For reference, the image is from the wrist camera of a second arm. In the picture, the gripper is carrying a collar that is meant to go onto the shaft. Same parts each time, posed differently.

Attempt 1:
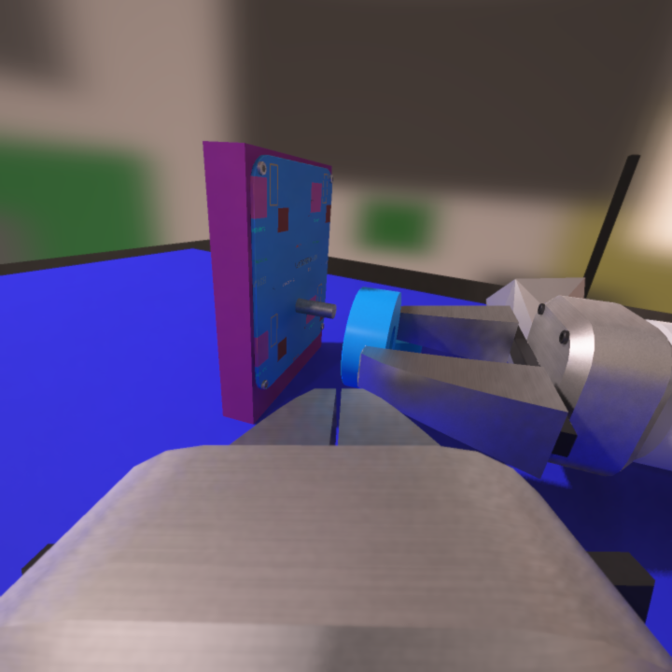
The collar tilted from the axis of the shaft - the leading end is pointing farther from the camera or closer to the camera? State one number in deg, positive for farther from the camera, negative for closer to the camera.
0
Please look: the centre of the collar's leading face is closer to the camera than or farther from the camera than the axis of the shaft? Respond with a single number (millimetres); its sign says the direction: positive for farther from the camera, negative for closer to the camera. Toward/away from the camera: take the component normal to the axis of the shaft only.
-30.2
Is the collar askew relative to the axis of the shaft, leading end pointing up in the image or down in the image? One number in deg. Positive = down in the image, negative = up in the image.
0
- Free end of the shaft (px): (334, 311)
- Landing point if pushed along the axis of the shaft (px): (314, 328)

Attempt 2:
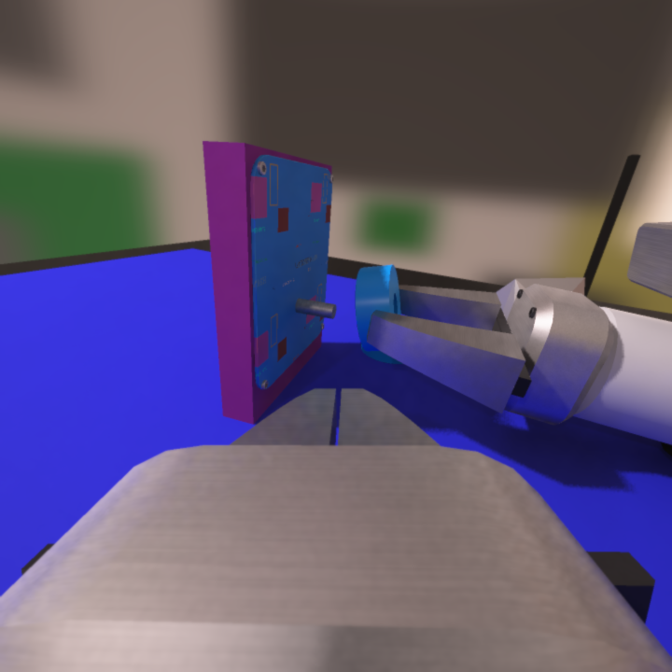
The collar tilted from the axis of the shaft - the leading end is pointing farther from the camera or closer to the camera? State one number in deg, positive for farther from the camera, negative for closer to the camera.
+2
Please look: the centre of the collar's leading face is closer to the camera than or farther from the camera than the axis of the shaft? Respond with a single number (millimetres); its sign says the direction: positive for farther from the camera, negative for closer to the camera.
+3.3
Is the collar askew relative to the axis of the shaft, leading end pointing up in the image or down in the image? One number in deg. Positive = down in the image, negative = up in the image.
+13
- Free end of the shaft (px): (334, 311)
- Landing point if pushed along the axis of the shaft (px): (336, 305)
